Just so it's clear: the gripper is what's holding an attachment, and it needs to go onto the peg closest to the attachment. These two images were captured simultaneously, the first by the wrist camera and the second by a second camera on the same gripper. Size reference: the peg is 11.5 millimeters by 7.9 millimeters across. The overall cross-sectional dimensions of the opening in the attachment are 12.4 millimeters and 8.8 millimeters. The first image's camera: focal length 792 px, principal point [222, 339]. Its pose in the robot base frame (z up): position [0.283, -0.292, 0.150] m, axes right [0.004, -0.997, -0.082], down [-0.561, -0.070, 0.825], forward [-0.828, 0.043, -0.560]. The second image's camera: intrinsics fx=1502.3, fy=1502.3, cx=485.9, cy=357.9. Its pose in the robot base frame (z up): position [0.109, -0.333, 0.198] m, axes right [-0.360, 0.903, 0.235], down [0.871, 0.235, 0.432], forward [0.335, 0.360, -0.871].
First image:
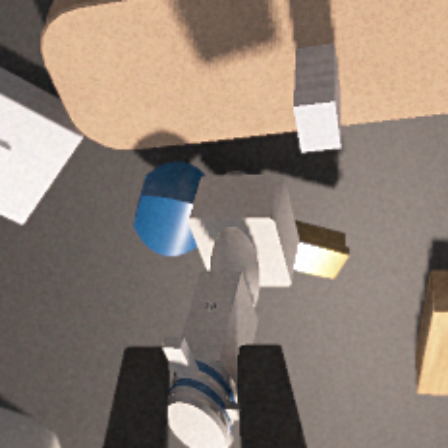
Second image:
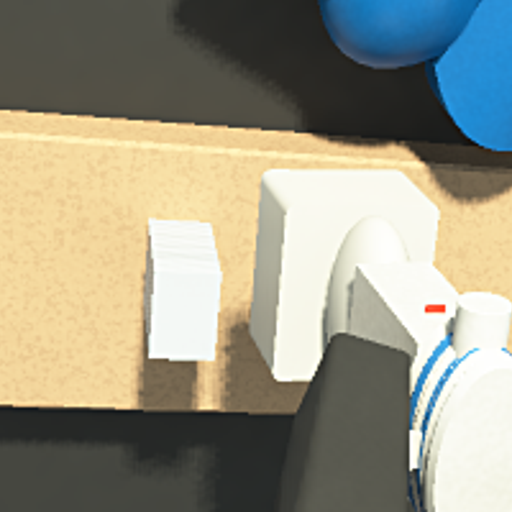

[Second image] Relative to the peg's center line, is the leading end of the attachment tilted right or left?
left

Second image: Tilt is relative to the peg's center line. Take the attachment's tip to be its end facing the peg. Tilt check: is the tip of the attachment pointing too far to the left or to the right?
left

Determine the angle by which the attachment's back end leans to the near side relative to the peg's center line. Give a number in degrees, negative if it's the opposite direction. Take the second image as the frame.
-2

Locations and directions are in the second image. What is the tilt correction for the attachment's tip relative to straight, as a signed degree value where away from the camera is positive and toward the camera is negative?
+2°

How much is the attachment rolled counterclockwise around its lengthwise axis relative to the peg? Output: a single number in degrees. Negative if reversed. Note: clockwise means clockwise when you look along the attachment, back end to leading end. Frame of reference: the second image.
+1

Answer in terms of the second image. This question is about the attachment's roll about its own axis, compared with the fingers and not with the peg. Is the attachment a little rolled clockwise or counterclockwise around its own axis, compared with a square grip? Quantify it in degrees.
counterclockwise, 15°

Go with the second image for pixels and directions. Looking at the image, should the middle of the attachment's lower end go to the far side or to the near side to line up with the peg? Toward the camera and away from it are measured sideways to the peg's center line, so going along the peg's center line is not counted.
far side

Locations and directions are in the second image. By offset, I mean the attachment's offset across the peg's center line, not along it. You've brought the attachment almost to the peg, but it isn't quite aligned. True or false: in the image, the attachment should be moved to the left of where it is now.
True

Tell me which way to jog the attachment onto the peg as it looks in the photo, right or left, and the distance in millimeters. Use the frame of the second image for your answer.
Left, 18 millimeters
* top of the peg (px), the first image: [317, 127]
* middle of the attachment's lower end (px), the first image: [252, 210]
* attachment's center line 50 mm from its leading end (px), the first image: [197, 426]
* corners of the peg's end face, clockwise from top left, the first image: [293, 106], [334, 101], [340, 147], [301, 152]
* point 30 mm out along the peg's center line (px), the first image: [315, 244]
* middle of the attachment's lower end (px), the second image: [327, 254]
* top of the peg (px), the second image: [184, 316]
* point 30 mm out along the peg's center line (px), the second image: [202, 434]
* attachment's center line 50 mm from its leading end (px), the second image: [483, 463]
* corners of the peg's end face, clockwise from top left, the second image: [154, 271], [221, 274], [214, 360], [148, 358]
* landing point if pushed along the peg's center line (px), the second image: [317, 229]
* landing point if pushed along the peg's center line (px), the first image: [254, 181]

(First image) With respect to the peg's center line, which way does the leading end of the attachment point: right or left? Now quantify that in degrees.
right, 7°
